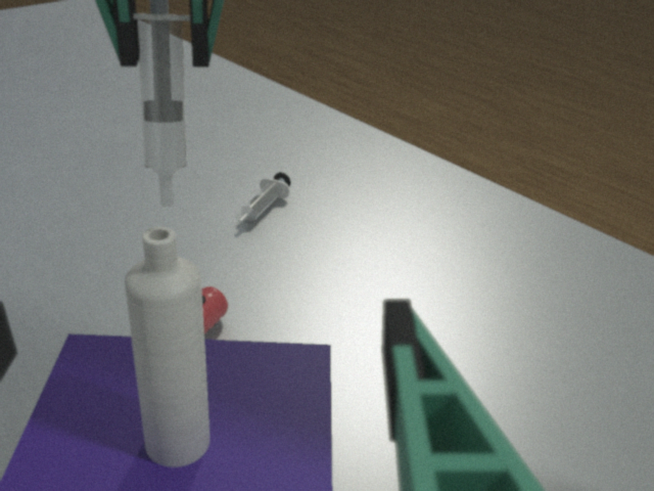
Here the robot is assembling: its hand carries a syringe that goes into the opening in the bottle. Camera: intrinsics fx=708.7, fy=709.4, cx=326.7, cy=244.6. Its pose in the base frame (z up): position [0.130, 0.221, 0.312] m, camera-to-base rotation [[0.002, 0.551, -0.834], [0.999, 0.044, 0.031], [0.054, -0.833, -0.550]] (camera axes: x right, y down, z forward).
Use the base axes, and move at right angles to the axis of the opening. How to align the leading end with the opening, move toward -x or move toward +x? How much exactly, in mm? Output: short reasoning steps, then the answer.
Move to the right ≈ -3.7 mm, along [-0.23, 0.97, 0.00]
Move further from the camera ≈ 0.5 mm, along [-0.97, -0.23, 0.00]
x: -3.7 × -0.23 + 0.5 × -0.97 = 0.4 mm
Answer: 0.4 mm +x
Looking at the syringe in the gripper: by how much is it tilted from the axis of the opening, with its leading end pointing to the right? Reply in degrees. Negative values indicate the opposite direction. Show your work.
Leading end at (167, 205)
50 mm back along its center line: (161, 58)
If it were straight, that would be at (155, 66)
The difference has a component of 6.8 px to the right
At about 3.19 px/mm, that's 6.8 / 3.19 = 2.1 mm
Its top leans asin(2.1 / 50) = 2° that way, so its leading end points to the left
Answer: -2
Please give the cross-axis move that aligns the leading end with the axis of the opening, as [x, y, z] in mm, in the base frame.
[0.3, -3.7, 0.0]
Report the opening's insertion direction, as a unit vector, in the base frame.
[0.00, 0.00, -1.00]
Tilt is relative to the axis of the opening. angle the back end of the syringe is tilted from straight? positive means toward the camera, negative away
-15°
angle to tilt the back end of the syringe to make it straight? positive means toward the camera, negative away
+15°
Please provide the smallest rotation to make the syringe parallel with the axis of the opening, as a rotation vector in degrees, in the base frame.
[-1, 15, 0]
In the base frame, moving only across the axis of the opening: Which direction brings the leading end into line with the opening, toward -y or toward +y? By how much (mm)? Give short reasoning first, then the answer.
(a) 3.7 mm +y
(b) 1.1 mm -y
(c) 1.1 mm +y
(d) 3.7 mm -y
Move to the right ≈ -3.7 mm, along [-0.23, 0.97, 0.00]
Move further from the camera ≈ 0.5 mm, along [-0.97, -0.23, 0.00]
y: -3.7 × 0.97 + 0.5 × -0.23 = -3.7 mm
Answer: d
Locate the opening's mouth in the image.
(159, 234)
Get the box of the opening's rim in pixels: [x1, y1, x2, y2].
[148, 229, 169, 240]
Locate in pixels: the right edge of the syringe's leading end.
(173, 205)
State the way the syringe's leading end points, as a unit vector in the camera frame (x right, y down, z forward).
[-0.03, 0.95, 0.31]
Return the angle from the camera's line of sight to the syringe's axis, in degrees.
75
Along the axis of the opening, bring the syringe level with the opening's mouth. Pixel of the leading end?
(169, 234)
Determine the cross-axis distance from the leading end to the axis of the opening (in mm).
3.7
